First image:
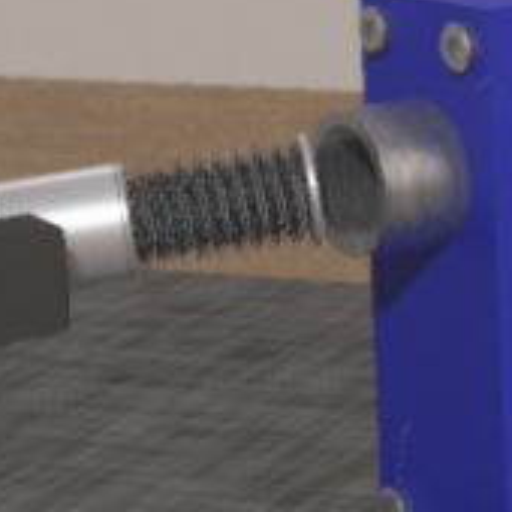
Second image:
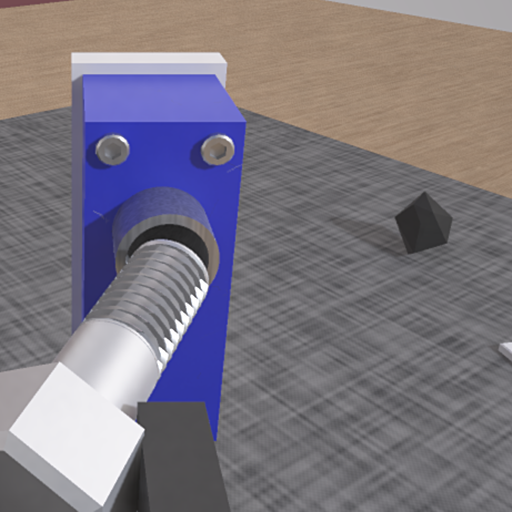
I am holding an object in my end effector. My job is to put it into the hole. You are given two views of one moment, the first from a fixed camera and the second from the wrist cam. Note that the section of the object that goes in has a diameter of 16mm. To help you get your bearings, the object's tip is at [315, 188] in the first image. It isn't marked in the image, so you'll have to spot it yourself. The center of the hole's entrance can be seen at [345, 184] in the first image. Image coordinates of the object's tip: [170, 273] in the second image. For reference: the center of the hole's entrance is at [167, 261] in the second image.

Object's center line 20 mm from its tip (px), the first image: [169, 213]
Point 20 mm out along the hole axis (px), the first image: [219, 204]
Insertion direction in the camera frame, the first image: [0.88, -0.08, 0.47]
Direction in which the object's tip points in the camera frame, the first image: [0.99, -0.16, 0.02]
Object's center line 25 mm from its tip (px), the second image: [117, 354]
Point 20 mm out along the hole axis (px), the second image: [180, 316]
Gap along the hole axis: 4.9 mm
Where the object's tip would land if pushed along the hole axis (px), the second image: [167, 261]
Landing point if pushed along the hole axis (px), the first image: [345, 184]
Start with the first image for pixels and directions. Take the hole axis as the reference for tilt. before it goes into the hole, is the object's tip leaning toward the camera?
yes
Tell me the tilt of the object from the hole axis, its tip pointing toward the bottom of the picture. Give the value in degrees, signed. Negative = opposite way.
0
